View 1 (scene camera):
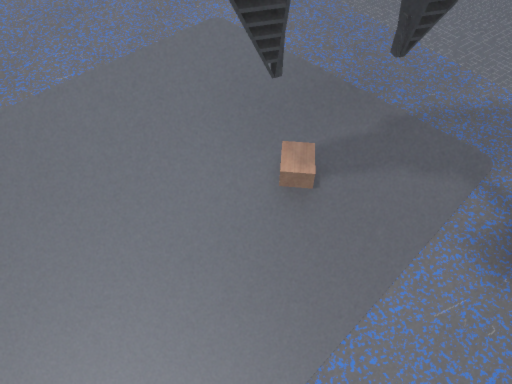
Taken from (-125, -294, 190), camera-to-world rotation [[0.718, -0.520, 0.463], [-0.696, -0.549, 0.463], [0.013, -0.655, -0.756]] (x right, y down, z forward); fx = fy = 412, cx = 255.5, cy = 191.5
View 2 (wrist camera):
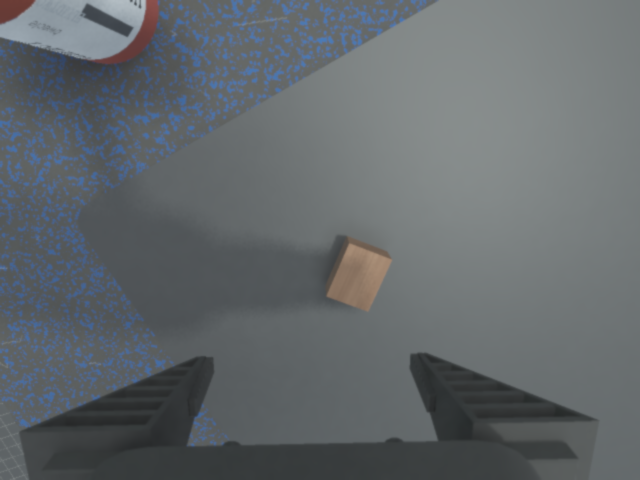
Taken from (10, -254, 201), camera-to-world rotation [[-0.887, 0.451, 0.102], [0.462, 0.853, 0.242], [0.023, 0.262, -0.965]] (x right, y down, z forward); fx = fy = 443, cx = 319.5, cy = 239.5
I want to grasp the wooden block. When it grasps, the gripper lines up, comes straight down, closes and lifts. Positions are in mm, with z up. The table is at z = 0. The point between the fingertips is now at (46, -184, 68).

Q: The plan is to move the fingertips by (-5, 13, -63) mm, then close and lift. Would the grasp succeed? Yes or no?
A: No

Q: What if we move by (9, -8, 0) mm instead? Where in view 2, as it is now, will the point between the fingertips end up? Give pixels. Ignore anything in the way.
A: (276, 356)

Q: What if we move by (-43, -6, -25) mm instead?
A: (405, 267)

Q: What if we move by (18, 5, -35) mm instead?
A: (279, 345)

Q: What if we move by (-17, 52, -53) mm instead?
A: (394, 375)

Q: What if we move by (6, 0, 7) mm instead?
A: (294, 382)

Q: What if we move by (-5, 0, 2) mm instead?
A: (324, 359)

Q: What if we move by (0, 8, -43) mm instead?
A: (320, 324)
